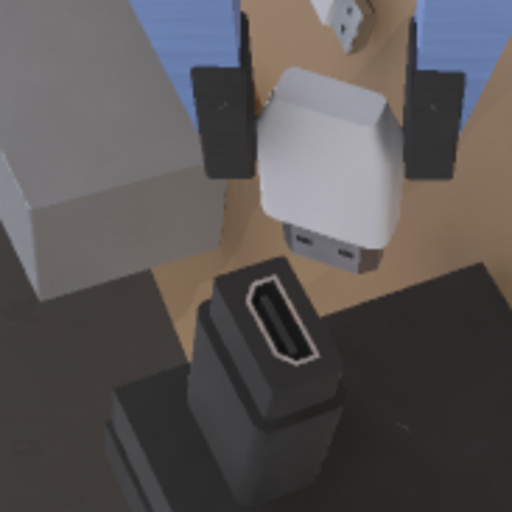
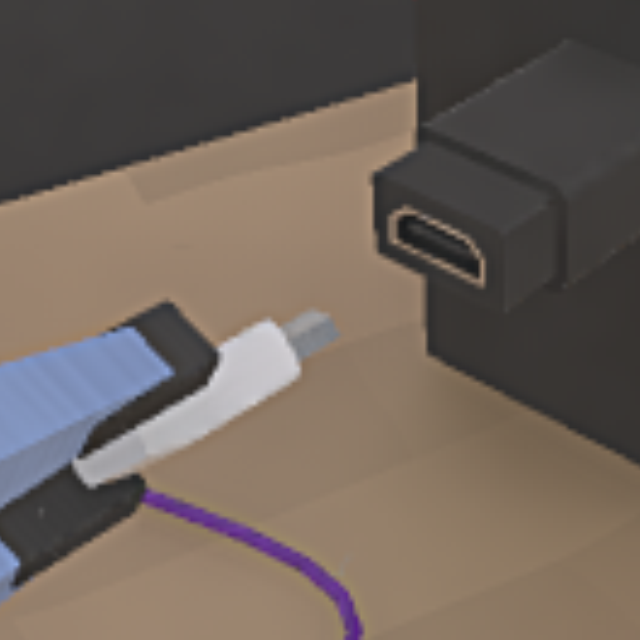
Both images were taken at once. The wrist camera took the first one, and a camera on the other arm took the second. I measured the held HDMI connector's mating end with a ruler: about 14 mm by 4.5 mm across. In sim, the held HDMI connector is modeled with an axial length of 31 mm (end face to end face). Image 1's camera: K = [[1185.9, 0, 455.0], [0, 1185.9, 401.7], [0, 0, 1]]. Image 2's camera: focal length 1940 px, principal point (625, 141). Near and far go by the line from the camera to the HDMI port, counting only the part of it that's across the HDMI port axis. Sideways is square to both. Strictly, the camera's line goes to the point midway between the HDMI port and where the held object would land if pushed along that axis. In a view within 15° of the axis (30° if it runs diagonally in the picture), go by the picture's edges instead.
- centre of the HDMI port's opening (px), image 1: (279, 322)
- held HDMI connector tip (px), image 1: (331, 252)
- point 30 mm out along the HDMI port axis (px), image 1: (305, 207)
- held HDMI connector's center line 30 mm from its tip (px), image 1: (330, 105)
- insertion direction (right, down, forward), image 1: [-0.25, 0.45, 0.86]
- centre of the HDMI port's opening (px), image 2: (437, 242)
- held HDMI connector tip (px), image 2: (298, 338)
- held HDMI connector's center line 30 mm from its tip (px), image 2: (115, 445)
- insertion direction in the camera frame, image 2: [0.61, -0.40, 0.69]
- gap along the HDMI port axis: 21.6 mm
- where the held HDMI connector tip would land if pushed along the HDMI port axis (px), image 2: (419, 258)
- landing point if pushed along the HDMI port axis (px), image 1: (309, 330)
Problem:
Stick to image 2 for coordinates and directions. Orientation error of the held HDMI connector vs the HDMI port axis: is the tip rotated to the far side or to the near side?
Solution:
far side
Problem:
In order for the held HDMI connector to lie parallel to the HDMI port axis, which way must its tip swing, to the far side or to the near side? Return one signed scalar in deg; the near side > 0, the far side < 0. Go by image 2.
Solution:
9
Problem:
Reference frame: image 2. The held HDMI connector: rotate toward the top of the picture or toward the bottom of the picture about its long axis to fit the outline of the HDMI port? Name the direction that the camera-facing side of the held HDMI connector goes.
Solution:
down
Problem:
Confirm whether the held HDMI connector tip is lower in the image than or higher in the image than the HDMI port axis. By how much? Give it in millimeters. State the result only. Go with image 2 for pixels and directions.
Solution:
lower, 0.5 mm
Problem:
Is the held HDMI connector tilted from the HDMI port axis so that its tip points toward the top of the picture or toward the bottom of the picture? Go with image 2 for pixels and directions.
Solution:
down
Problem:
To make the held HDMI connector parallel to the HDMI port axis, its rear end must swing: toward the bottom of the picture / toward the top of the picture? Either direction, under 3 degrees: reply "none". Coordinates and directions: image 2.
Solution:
none
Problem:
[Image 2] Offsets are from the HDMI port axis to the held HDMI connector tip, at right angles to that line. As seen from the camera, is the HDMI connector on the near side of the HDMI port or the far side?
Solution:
far
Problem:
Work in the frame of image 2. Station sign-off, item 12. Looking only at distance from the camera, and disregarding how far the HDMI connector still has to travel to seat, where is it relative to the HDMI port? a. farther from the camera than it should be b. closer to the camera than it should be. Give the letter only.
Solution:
a
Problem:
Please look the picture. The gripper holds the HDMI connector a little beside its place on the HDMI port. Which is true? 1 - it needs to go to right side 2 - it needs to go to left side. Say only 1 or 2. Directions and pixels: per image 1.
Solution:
2
